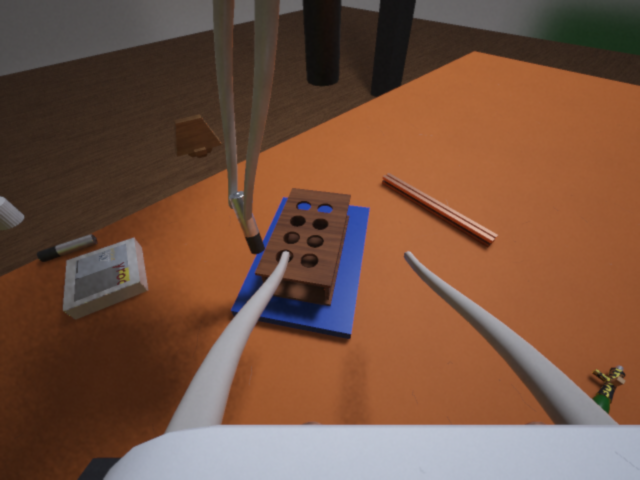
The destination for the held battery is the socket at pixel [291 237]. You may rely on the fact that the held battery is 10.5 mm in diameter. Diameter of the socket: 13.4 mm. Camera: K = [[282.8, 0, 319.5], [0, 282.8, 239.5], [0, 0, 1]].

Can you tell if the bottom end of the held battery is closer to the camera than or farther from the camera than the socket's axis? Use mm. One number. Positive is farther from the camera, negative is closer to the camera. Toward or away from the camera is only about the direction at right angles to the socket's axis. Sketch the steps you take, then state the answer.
Tip at [258, 250], socket at [291, 237]
Gap along the axis ≈ 9.8 mm
Pushed straight in, it lands at [260, 258]
Its miss has a component of 13.9 px closer to the camera
Scale that way ≈ 0.99 px/mm
Offset = 13.9 / 0.99 = 14.0 mm
So: -14.0
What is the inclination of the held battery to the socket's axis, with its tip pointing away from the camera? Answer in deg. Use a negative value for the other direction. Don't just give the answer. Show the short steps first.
Tip at [258, 250]
30 mm back along its center line: [244, 213]
If it were straight, that would be at [249, 220]
The difference has a component of 8.7 px farther from the camera
At about 1.04 px/mm, that's 8.7 / 1.04 = 8.4 mm
Its rear end leans asin(8.4 / 30) = 16° that way, so its tip points closer to the camera
So: -16
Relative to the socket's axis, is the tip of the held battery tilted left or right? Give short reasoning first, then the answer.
Tip at [258, 250]
30 mm back along its center line: [244, 213]
If it were straight, that would be at [249, 220]
The difference has a component of 4.2 px left
At about 1.59 px/mm, that's 4.2 / 1.59 = 2.6 mm
Its rear end leans asin(2.6 / 30) = 5° that way, so its tip points right
So: Right
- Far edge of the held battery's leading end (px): [257, 246]
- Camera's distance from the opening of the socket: 22.3 cm
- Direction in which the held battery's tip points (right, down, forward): [0.18, 0.82, 0.55]
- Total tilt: 17°
